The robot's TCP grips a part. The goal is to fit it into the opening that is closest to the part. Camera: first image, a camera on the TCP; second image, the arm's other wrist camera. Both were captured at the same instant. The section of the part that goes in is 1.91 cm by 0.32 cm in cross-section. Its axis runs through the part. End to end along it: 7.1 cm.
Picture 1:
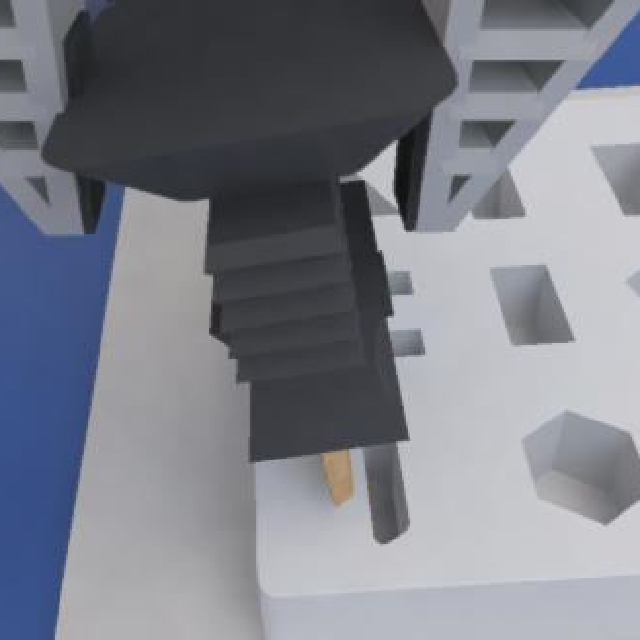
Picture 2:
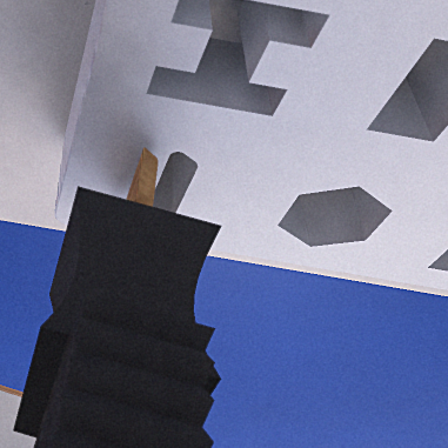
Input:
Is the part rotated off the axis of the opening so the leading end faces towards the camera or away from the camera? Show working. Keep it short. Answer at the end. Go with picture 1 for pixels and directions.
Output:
If it were straight, the part would be seen about 33° from end-on
It's seen about 40° from end-on
Its back end leans 40 - 33 = 7° away from the camera, so its leading end points towards the camera
Answer: towards
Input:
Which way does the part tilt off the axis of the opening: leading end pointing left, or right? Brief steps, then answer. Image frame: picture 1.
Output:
Leading end at [340, 456]
50 mm back along its center line: [281, 192]
If it were straight, that would be at [335, 216]
The difference has a component of 56.6 px left
At about 8.19 px/mm, that's 56.6 / 8.19 = 6.9 mm
Its back end leans asin(6.9 / 50) = 8° that way, so its leading end points right
Answer: right
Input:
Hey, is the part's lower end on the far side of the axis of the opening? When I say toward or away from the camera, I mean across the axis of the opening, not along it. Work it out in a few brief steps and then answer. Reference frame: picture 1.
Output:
Picture 1: leading end at [340, 456], opening at [384, 477]
Picture 2: leading end at [139, 186], opening at [170, 190]
Let g be the gap along the axis, d the offset away from picture 1's camera, and s the offset to the right in picture 1
s ≈ -6.8 mm
In picture 1 it looks 2.6 mm out along the axis: 0.53 g + 0.85 d + 0.04 s = 2.6
In picture 2 it looks -0.8 mm out along the axis: 0.79 g - 0.56 d + 0.24 s = -0.8
Solving: g = 2.4 mm, d = 1.9 mm
Answer: yes
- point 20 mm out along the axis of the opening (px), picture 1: [387, 397]
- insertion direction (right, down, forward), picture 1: [0.05, 0.78, 0.63]
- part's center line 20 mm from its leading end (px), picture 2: [125, 275]
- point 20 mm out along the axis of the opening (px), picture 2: [173, 288]
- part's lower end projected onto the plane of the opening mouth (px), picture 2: [139, 175]
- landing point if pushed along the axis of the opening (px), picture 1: [340, 465]
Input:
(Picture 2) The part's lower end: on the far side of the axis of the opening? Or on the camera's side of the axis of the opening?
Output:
camera's side
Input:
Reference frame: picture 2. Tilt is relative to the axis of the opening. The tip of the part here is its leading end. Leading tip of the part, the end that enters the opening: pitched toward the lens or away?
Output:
Away
